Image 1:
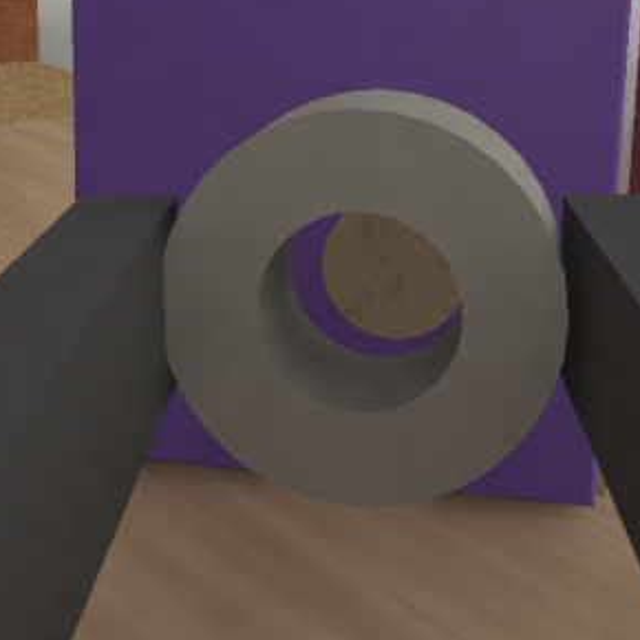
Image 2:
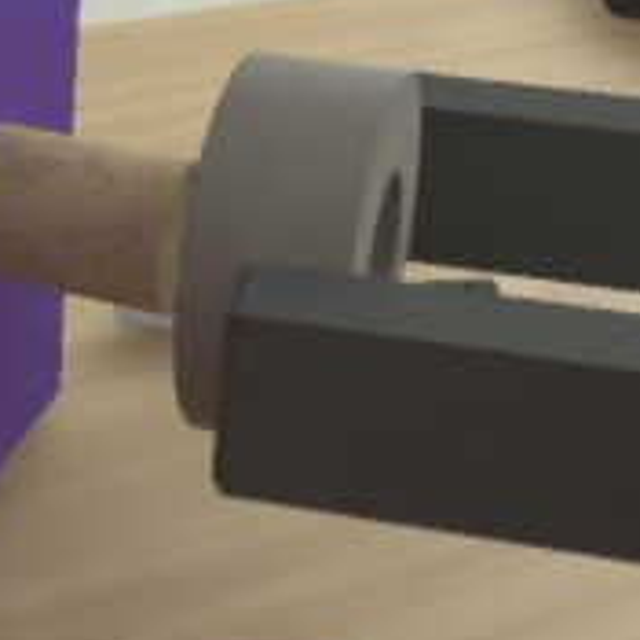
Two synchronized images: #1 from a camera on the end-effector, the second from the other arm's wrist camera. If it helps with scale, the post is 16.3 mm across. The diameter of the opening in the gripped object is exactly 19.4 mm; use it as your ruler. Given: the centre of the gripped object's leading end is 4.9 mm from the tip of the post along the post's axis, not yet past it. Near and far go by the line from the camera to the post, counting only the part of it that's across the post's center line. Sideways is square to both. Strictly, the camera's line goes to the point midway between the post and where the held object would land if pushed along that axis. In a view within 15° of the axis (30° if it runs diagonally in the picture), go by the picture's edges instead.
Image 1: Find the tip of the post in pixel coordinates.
(394, 268)
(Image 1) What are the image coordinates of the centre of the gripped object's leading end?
(380, 269)
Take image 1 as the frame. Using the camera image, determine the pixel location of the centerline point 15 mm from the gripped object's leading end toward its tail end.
(359, 311)
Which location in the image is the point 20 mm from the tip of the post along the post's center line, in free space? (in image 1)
(363, 330)
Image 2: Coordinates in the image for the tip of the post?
(182, 238)
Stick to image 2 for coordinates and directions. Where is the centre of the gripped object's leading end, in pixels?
(227, 239)
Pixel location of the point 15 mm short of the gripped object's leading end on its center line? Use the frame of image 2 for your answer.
(374, 264)
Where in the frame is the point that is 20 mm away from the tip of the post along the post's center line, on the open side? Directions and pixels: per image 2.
(374, 279)
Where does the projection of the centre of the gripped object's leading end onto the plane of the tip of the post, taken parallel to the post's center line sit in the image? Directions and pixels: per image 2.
(181, 229)
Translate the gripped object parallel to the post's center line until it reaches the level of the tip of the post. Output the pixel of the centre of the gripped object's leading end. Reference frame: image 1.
(387, 256)
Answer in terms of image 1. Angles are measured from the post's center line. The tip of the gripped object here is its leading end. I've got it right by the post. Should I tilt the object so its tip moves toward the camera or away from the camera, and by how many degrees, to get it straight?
Tip toward the camera, 2°
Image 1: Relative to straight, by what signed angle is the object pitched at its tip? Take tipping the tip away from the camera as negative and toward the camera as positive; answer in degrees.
-2°
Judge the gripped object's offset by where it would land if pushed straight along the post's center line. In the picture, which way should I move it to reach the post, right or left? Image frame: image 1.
right
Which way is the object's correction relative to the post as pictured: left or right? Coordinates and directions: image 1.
Right
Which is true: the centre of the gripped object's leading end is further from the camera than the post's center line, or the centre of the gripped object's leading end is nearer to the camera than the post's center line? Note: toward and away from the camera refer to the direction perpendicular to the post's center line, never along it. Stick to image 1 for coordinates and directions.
nearer
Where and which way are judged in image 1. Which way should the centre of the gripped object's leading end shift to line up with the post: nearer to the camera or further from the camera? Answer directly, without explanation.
further
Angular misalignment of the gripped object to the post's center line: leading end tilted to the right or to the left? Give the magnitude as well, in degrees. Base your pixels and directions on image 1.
left, 1 deg
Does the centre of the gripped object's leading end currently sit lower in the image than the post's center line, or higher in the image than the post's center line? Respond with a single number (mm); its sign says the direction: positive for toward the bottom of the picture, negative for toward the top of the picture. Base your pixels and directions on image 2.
-0.9
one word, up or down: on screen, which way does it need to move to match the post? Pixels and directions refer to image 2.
down
